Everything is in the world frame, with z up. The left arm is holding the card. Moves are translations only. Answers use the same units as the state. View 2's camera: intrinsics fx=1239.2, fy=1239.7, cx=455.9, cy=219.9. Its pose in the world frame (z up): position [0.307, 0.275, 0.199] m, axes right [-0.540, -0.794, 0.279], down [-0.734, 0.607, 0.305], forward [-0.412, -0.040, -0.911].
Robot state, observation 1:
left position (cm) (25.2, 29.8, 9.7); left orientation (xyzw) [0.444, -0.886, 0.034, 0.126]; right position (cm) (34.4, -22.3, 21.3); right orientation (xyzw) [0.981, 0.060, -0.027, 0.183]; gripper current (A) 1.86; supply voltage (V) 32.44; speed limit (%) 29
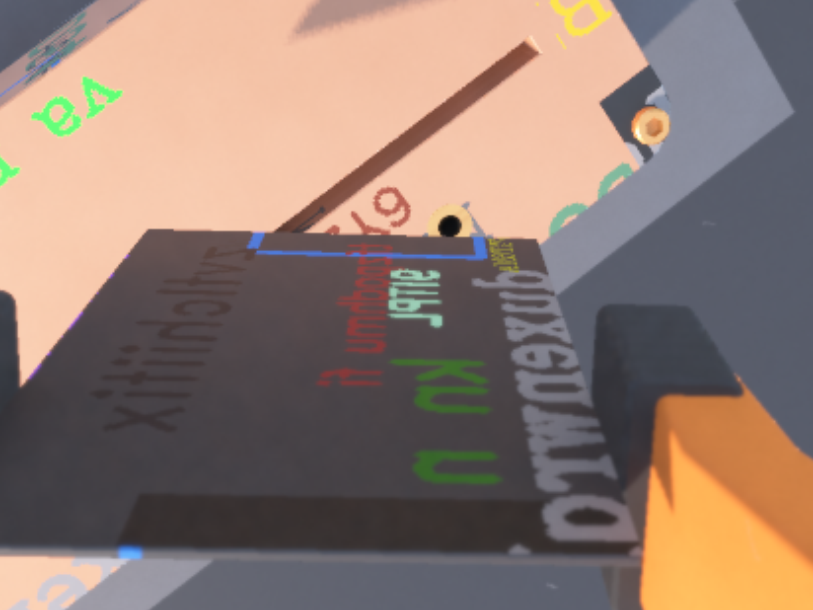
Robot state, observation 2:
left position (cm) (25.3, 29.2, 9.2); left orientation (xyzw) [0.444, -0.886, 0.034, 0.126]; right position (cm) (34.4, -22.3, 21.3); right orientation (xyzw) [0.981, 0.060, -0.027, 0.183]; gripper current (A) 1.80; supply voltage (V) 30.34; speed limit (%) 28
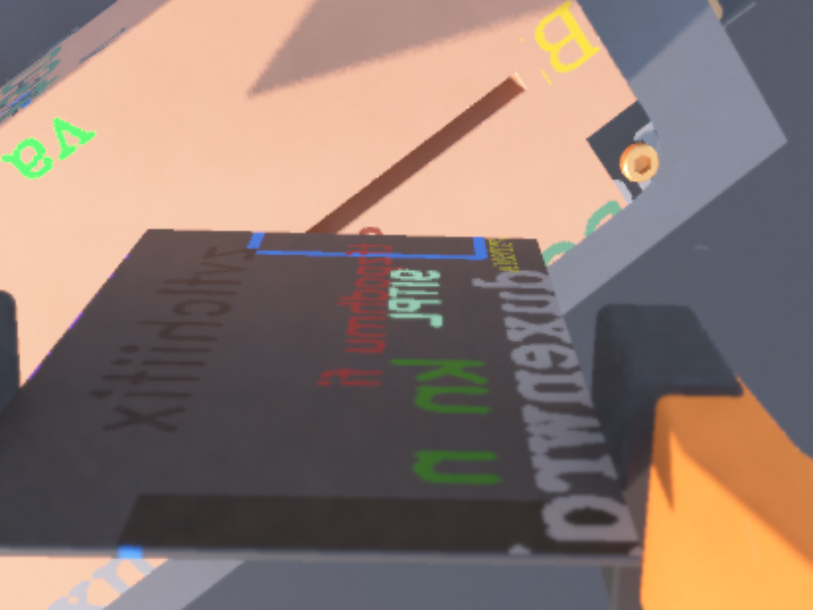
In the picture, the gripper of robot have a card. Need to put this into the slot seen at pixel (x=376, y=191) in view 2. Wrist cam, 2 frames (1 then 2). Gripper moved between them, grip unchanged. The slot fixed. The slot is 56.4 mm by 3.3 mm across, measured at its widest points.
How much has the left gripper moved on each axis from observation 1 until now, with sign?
(0.1, -0.6, -0.5)
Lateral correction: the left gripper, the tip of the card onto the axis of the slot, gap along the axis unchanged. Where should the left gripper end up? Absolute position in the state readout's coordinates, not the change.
(24.8, 28.5, 9.2)
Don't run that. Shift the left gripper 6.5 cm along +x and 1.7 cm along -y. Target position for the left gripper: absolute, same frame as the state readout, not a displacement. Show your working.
Now at (25.3, 29.2, 9.2)
Move by (6.5, -1.7, 0.0)
x: 25.3 + 6.5 = 31.8
y: 29.2 - 1.7 = 27.5
z: 9.2 + 0.0 = 9.2
Answer: (31.8, 27.5, 9.2)
